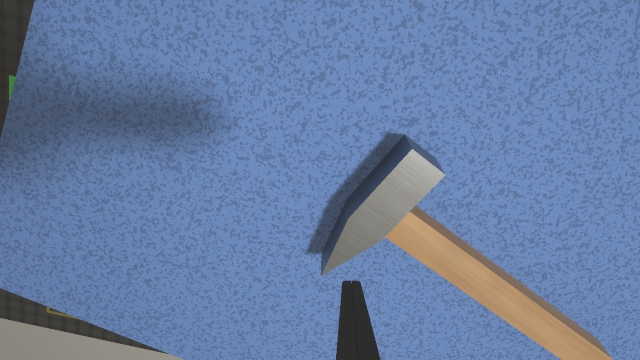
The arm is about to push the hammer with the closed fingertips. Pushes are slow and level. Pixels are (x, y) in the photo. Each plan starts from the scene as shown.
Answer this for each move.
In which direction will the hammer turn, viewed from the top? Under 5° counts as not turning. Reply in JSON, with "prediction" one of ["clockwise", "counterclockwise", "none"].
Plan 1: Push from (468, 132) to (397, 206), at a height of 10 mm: {"prediction": "none"}
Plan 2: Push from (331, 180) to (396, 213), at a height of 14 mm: {"prediction": "none"}
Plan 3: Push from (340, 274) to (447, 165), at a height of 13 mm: {"prediction": "counterclockwise"}
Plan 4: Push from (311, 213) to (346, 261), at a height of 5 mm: {"prediction": "counterclockwise"}
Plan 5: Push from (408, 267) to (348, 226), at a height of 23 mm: {"prediction": "clockwise"}
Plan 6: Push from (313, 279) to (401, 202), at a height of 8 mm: {"prediction": "none"}
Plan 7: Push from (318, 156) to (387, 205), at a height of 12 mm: {"prediction": "none"}
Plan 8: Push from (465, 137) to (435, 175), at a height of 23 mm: {"prediction": "none"}
